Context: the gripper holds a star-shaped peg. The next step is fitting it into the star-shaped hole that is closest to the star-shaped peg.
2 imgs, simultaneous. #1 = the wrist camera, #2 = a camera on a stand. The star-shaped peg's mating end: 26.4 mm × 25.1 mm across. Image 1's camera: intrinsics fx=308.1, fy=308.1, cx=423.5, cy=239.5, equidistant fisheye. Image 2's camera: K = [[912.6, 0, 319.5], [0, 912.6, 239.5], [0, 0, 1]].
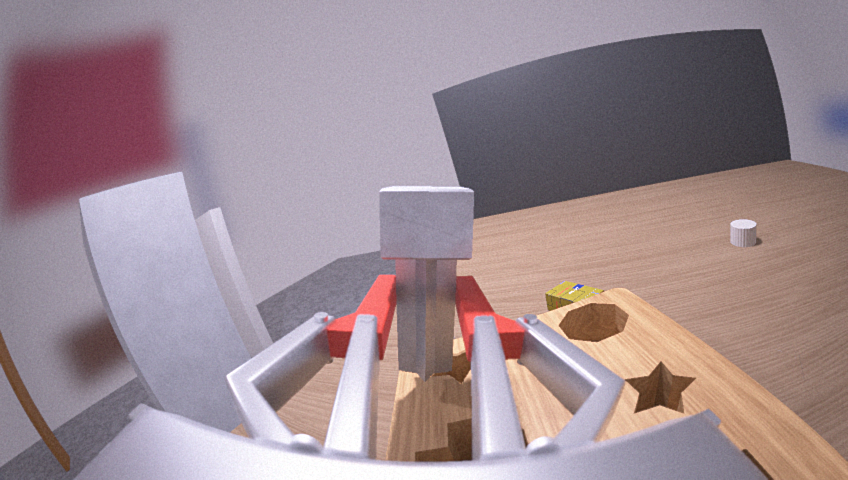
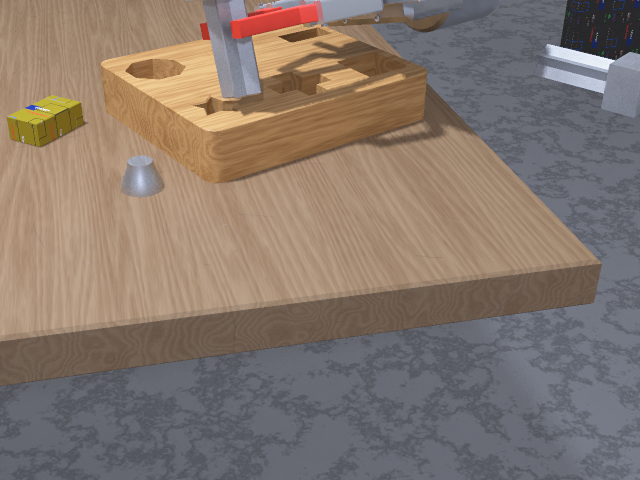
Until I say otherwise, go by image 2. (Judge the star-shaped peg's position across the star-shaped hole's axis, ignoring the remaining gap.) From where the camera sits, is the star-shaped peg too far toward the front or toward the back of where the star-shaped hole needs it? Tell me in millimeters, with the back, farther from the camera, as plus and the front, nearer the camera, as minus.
-8.1 mm
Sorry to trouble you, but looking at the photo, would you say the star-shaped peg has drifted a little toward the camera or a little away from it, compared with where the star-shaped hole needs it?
toward
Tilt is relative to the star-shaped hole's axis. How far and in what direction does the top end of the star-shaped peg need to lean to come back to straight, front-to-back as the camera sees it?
14° toward the camera
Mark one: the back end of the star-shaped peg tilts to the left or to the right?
left
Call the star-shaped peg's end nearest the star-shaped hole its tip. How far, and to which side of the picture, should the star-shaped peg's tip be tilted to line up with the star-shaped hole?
10° to the left
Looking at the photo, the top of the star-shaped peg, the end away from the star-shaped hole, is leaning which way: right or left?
left
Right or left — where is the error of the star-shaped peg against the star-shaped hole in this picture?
Right
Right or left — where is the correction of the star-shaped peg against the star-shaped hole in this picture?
Left
